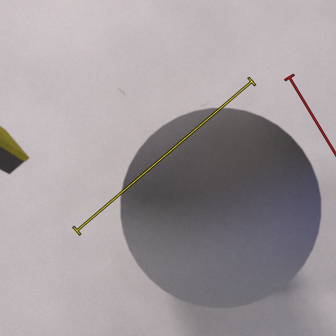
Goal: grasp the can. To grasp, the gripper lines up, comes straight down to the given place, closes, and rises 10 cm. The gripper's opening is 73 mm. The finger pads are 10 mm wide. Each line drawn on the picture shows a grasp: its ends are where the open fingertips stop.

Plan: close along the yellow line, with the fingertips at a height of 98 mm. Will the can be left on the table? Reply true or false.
true
